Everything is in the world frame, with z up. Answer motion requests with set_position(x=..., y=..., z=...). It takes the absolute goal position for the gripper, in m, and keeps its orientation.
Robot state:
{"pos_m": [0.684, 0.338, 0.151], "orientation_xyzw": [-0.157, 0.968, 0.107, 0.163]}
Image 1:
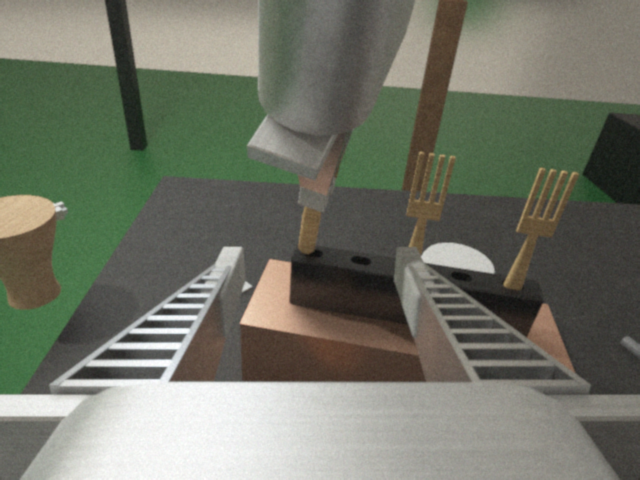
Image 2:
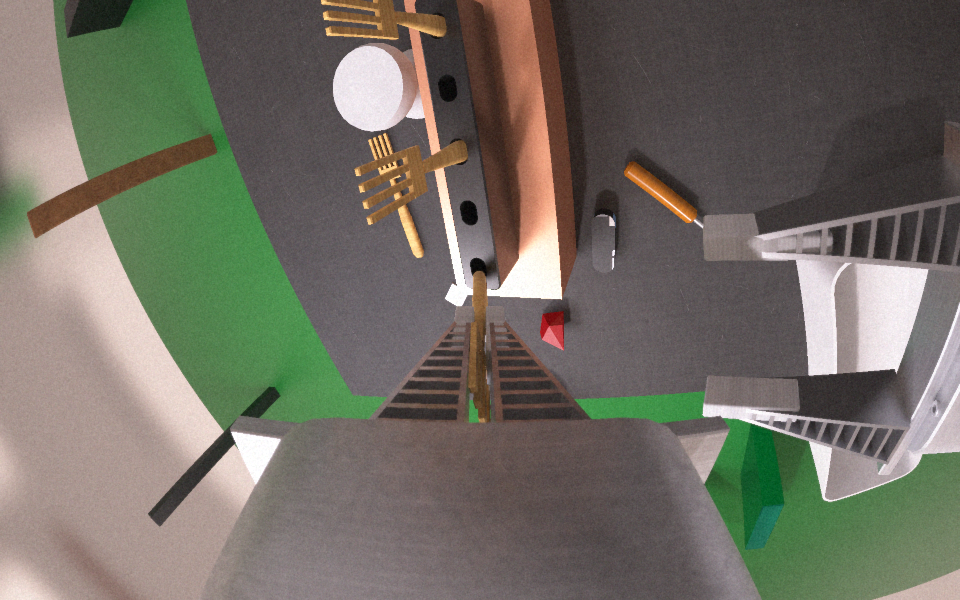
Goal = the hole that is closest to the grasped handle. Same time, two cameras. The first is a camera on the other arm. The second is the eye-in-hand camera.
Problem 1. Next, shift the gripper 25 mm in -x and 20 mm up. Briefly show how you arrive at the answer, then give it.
Now at [0.684, 0.338, 0.151]
Move by [-0.025, 0.000, 0.020]
x: 0.684 - 0.025 = 0.659
y: 0.338 + 0.000 = 0.338
z: 0.151 + 0.020 = 0.171
Answer: set_position(x=0.659, y=0.338, z=0.171)
